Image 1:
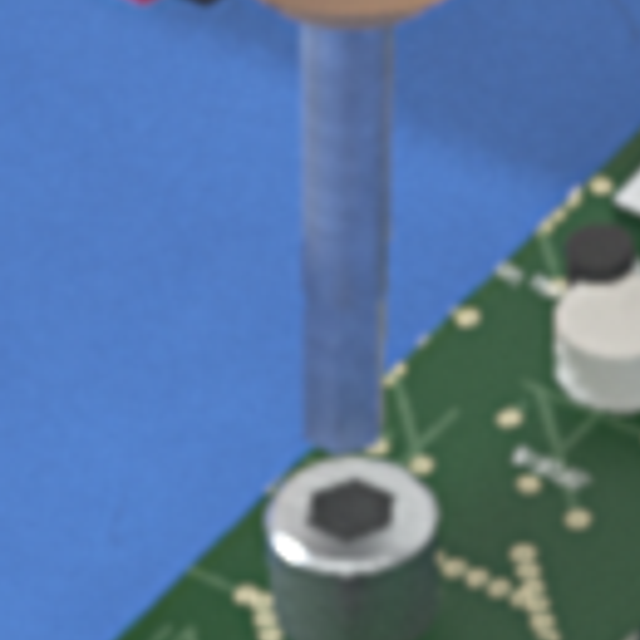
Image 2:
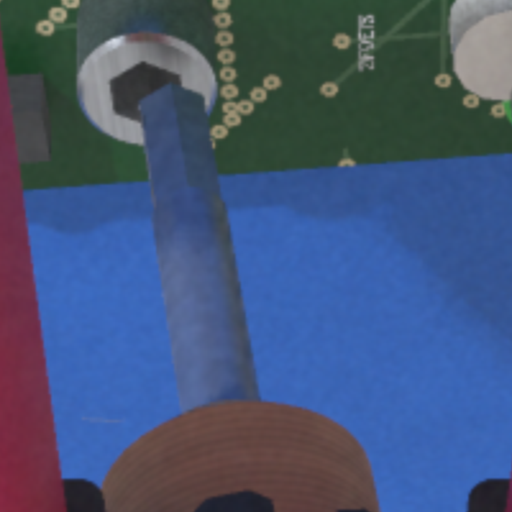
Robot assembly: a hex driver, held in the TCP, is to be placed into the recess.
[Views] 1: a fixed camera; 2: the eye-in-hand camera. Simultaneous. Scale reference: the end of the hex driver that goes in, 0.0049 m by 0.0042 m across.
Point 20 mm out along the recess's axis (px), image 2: (151, 314)
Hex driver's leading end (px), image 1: (343, 433)
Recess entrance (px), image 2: (146, 94)
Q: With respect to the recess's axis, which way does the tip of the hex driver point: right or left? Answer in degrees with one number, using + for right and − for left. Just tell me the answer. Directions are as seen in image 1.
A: -3
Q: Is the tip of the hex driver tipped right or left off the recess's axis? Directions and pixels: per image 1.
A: Left
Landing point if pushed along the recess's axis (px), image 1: (345, 481)
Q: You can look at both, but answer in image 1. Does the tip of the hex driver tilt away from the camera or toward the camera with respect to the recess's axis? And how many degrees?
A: Toward, 4°
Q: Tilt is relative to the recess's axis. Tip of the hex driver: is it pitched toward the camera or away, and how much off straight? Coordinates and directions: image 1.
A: Toward, 4°
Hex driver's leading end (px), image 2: (171, 109)
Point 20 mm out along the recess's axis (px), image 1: (336, 229)
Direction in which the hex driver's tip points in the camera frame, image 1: [-0.01, 0.89, 0.46]
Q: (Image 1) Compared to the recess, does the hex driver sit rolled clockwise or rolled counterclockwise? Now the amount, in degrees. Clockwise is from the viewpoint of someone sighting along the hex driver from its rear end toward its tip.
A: Clockwise, 3°
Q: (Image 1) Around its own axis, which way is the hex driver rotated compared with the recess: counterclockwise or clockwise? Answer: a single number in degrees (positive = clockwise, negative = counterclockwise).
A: 3
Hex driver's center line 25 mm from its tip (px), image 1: (348, 57)
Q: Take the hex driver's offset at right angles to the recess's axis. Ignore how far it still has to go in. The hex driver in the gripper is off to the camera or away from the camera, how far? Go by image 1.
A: Away from the camera, 2 mm.
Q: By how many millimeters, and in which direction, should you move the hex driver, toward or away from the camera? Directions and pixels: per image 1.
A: 2 mm toward the camera
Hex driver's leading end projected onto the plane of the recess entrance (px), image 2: (170, 73)
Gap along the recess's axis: 3 mm
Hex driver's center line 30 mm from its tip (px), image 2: (229, 456)
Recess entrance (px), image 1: (351, 509)
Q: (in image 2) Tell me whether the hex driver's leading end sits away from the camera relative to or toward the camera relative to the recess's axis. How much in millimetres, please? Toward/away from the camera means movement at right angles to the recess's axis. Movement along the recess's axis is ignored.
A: Toward, 2 mm
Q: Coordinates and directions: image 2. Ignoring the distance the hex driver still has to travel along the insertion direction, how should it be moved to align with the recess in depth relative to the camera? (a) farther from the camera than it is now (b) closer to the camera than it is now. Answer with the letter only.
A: a
